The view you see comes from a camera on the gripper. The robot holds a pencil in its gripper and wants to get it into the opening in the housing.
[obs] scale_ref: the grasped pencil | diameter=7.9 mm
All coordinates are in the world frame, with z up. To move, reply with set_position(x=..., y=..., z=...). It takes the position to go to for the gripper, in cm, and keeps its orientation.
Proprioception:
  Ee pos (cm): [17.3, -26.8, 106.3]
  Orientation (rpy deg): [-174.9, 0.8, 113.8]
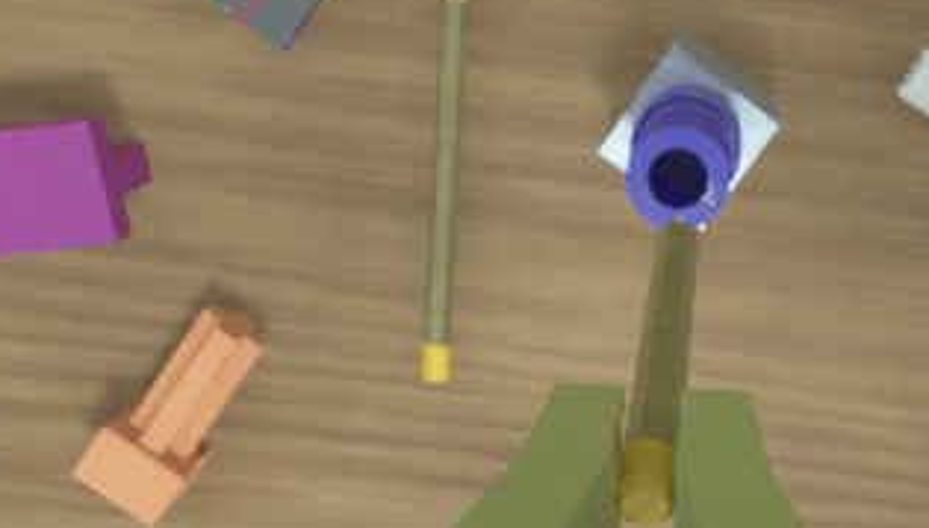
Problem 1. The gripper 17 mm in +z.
set_position(x=17.3, y=-26.8, z=108.0)
